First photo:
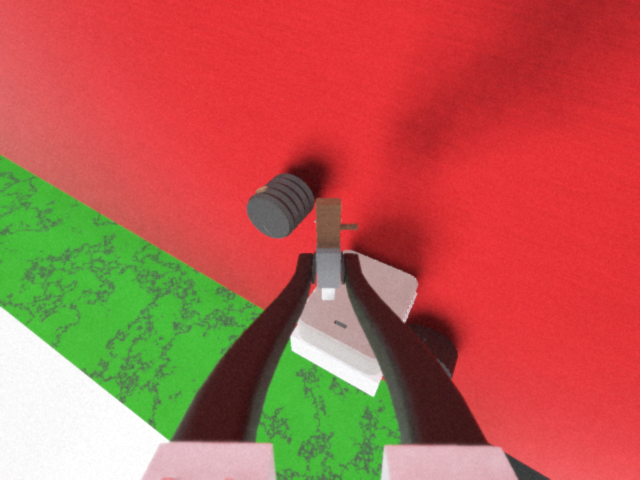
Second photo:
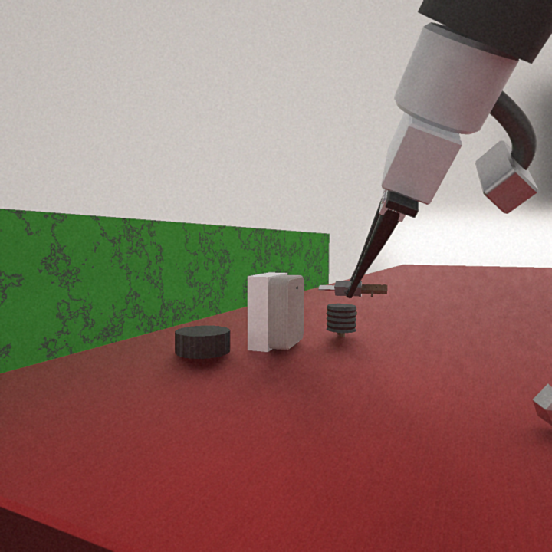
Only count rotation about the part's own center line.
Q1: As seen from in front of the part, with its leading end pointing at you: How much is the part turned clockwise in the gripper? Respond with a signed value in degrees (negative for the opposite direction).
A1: 0

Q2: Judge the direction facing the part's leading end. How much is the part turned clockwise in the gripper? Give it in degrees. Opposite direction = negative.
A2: 0
